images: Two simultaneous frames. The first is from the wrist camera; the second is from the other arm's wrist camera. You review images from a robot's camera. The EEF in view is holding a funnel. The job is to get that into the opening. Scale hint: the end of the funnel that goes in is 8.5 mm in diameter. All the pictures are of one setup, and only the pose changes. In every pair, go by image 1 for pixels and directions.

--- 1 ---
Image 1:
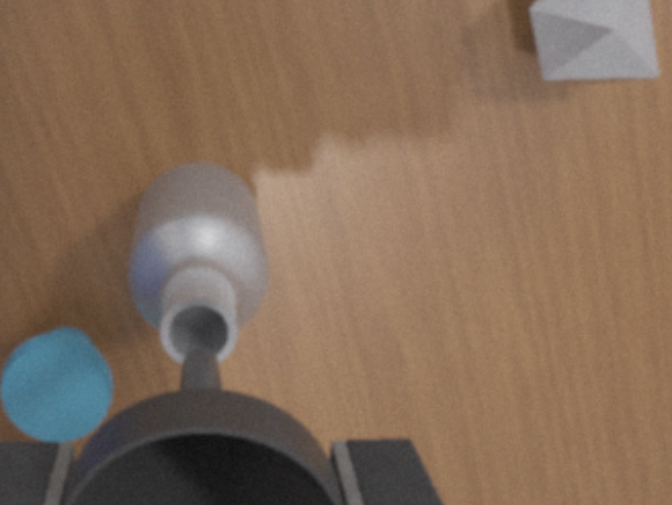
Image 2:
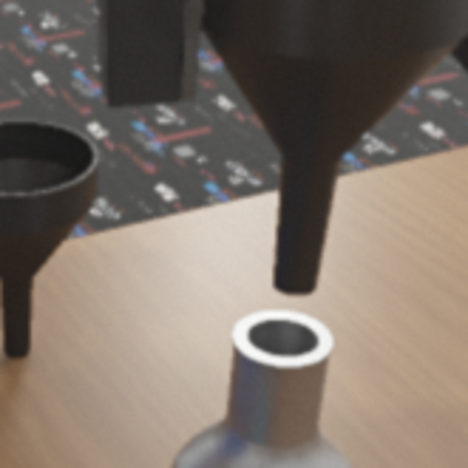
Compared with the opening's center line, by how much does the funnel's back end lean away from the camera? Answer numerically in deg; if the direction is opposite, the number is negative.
0

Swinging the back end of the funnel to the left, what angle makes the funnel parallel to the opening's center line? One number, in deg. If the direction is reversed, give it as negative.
0

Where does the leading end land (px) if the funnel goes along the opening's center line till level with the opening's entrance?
[200, 339]

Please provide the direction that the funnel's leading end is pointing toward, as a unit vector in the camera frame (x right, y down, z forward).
[0.01, -0.42, 0.91]

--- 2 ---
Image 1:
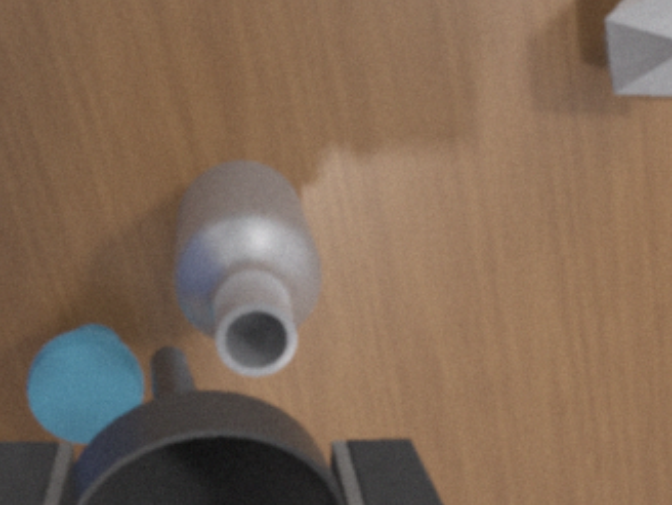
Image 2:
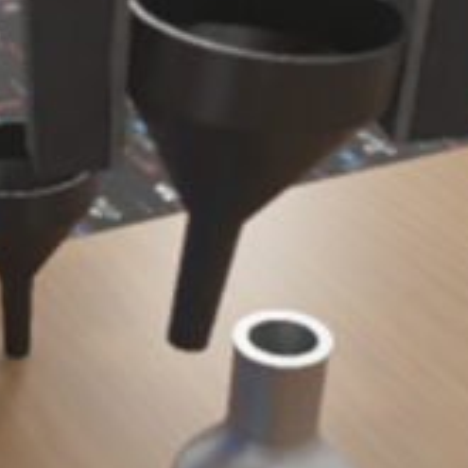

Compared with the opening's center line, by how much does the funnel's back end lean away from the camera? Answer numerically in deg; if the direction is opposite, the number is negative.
1

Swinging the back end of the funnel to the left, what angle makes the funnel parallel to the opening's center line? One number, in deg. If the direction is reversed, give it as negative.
7

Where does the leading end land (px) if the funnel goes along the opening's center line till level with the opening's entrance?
[168, 355]

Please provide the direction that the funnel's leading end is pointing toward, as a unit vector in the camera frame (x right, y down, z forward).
[-0.11, -0.43, 0.90]

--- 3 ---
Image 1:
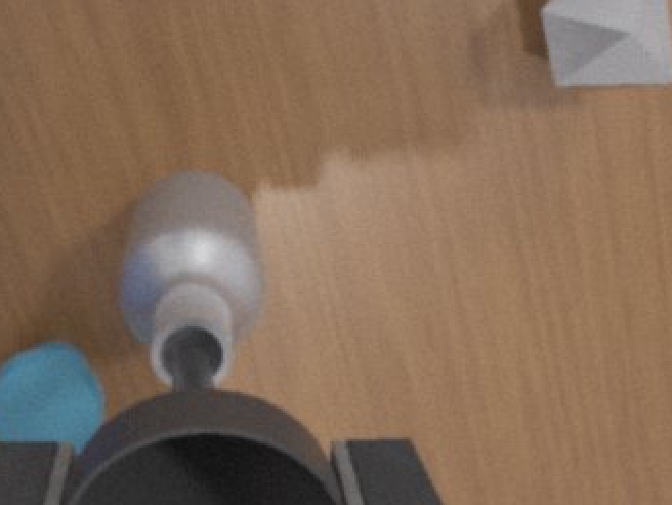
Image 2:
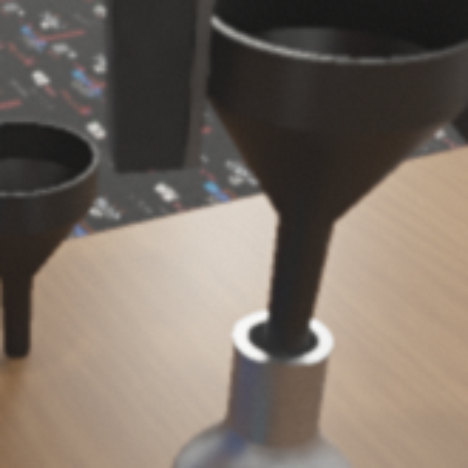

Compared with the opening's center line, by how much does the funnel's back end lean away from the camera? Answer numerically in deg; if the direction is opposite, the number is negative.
0

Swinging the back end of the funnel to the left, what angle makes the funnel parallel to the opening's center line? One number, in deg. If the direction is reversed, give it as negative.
2

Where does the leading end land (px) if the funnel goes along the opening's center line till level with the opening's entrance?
[191, 363]

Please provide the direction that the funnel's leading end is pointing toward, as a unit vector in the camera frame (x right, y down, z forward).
[-0.03, -0.42, 0.91]

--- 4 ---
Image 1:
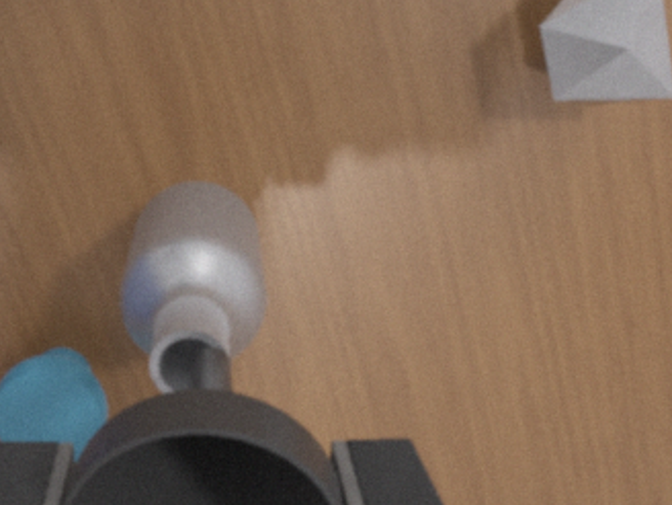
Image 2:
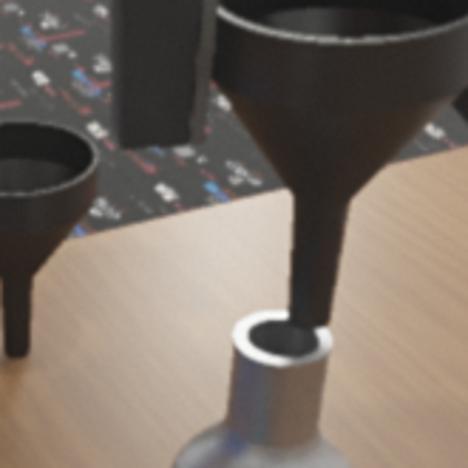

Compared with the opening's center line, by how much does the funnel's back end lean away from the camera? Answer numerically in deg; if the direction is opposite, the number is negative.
0

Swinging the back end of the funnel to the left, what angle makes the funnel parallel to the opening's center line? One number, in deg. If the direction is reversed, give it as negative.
-1

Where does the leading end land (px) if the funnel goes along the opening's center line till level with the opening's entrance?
[212, 358]

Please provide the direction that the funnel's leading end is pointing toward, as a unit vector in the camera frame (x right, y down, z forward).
[0.05, -0.43, 0.90]
